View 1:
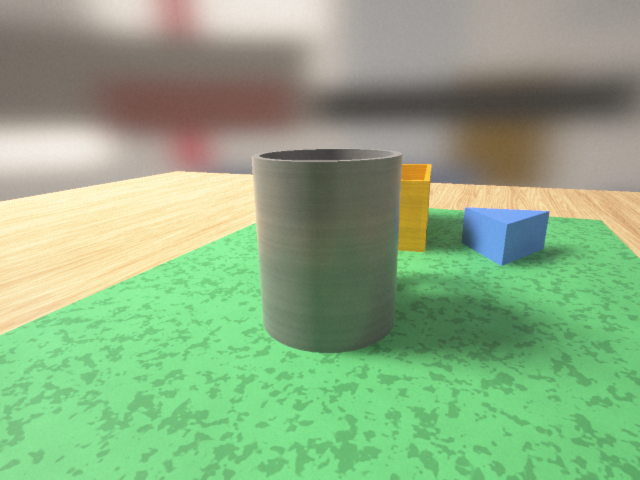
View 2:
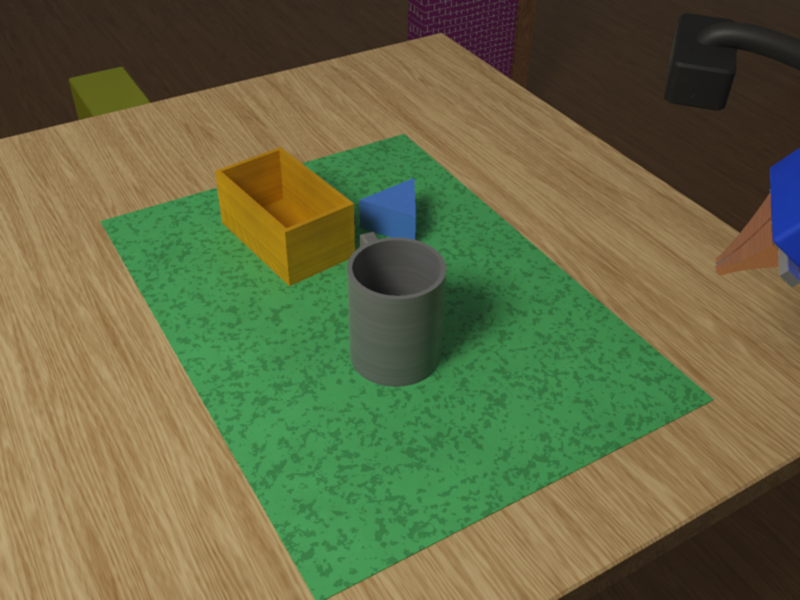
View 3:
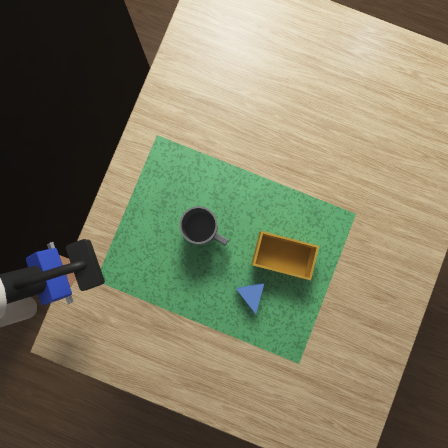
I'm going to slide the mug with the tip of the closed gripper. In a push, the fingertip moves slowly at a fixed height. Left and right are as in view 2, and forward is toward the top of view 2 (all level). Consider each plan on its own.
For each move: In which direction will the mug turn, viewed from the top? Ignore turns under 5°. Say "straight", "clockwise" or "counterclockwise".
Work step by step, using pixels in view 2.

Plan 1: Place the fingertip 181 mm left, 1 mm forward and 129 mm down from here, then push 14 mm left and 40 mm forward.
Center of mass: [392, 312]
Path: [421, 404] to [401, 365]
Looking along the push, its line passes 1 mm left of the center of mass.
That leaves almost no lever to turn it.
Answer: straight

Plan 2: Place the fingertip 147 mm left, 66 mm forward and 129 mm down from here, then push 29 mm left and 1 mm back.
Center of mass: [392, 312]
Path: [463, 342] to [425, 342]
Looking along the push, its line passes 1 mm right of the center of mass.
That leaves almost no lever to turn it.
Answer: straight
